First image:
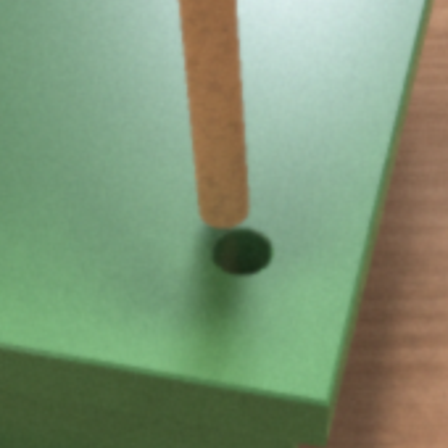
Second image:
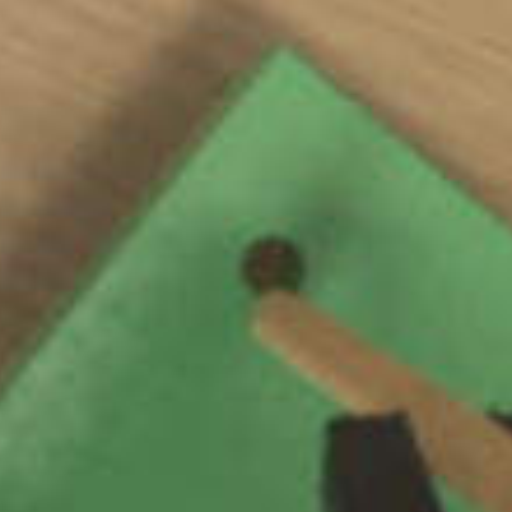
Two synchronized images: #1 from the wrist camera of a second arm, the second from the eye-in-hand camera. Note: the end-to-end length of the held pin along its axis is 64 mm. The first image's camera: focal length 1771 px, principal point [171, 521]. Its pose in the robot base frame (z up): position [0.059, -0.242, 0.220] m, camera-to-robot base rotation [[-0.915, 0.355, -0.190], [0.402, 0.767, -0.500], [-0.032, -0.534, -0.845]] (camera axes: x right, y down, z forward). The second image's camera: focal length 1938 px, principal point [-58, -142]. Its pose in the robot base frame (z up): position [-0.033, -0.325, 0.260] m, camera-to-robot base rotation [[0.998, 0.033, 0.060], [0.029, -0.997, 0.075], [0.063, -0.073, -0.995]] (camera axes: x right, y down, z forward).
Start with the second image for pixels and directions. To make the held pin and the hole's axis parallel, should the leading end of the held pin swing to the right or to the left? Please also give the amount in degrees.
right, 2°
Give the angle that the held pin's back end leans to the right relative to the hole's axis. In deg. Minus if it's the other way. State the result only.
2
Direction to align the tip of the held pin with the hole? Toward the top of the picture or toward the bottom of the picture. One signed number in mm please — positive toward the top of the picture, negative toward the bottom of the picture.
4.2
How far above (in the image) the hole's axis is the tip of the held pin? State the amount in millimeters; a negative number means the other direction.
-4.2
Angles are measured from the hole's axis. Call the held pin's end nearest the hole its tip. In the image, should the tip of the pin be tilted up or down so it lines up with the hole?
down
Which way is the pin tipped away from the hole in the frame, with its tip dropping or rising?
rising
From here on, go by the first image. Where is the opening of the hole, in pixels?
[242, 251]
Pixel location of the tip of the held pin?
[224, 211]
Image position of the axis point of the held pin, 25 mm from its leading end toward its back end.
[208, 17]
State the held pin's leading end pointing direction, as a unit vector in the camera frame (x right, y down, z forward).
[0.08, 0.54, 0.84]
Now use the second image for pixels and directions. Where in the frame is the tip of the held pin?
[277, 318]
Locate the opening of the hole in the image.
[273, 268]
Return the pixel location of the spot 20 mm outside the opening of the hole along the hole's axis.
[331, 303]
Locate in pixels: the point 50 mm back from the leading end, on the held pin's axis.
[491, 469]
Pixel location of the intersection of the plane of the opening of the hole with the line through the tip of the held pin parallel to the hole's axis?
[272, 314]
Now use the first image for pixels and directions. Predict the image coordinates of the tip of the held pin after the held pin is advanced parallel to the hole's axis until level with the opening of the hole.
[224, 223]
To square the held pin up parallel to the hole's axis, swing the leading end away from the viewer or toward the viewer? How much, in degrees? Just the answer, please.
away, 1°
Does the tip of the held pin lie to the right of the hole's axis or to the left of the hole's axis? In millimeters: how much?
left, 1.8 mm
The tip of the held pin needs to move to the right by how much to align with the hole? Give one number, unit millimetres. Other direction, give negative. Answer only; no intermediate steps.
1.8
